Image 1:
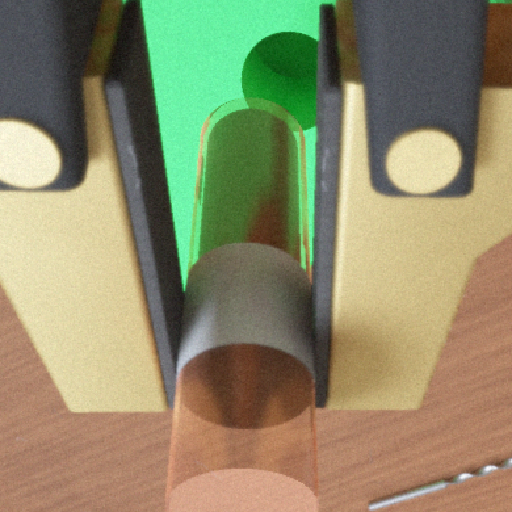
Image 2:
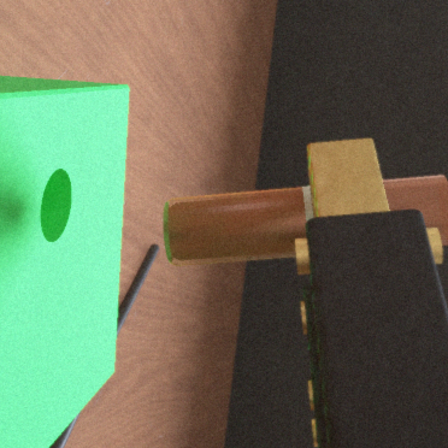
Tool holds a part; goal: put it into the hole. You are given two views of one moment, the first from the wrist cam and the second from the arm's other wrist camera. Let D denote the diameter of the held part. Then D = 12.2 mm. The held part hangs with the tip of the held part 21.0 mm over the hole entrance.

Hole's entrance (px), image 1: x=290, y=83
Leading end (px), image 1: x=253, y=140
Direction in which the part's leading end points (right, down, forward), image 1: [-0.06, -0.80, 0.59]
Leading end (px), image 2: x=168, y=232
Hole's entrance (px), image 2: x=56, y=205
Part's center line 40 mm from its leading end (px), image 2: x=390, y=214
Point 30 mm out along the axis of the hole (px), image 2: x=215, y=222
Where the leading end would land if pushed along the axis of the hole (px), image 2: x=60, y=220
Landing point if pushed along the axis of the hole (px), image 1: x=262, y=78
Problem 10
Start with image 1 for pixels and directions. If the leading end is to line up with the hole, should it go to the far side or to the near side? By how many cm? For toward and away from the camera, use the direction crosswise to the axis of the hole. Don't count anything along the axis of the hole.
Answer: Far side, 0.01 cm
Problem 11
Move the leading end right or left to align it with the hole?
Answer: Right
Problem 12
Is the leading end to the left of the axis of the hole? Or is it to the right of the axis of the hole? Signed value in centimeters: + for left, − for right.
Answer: 0.39
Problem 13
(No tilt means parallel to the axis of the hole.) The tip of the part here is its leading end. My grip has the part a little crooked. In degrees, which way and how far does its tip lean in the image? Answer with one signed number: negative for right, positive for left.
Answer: 4°
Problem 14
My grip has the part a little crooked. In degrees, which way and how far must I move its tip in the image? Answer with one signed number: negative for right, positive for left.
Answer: -4°
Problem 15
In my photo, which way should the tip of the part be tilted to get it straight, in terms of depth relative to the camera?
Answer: Away from the camera
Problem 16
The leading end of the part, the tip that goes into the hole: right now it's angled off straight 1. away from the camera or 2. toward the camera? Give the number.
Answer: 2
